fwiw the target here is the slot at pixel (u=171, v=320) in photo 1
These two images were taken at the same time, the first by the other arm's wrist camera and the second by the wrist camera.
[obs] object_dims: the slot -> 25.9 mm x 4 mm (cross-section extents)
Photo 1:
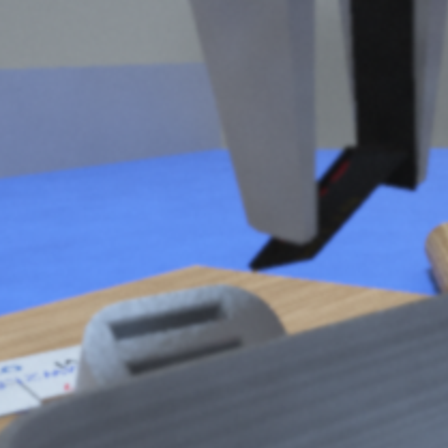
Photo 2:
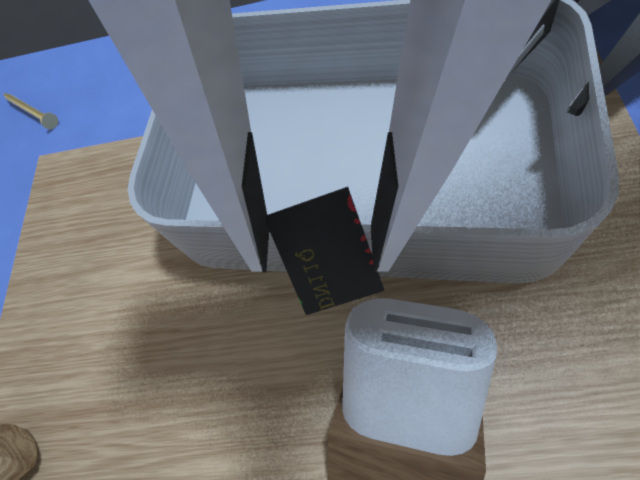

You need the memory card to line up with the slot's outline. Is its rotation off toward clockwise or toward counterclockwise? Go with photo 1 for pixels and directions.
It's off toward counterclockwise.
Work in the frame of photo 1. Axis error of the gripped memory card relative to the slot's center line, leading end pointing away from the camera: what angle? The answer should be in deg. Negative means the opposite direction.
-14
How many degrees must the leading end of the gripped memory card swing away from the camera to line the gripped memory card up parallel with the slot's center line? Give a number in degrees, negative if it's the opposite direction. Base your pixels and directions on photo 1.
14
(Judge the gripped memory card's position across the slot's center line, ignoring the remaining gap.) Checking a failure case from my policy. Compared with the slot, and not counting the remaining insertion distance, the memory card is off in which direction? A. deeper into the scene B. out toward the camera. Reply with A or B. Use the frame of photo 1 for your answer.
A
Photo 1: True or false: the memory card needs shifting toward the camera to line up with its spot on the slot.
True
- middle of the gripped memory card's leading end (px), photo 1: (281, 262)
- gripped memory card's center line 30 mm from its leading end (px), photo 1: (373, 156)
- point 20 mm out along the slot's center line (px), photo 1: (191, 254)
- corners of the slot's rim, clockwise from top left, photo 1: (109, 324), (221, 301), (229, 316), (116, 339)
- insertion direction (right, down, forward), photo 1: [-0.28, 0.54, 0.79]
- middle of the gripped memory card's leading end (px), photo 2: (344, 302)
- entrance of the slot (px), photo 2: (426, 342)
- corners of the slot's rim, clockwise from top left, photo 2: (382, 330), (472, 346), (473, 355), (380, 339)
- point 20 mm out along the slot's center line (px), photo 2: (434, 284)
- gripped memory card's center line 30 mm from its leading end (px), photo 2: (308, 208)
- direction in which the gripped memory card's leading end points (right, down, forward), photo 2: [0.35, 0.88, 0.32]
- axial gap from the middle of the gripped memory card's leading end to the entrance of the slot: 10.7 mm
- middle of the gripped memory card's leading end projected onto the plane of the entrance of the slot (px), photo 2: (343, 331)
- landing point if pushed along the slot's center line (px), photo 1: (267, 295)
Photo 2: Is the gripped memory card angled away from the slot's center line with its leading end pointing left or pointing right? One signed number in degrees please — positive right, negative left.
21
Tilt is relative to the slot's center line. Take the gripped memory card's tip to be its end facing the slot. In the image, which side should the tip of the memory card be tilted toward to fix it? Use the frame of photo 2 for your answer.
Left
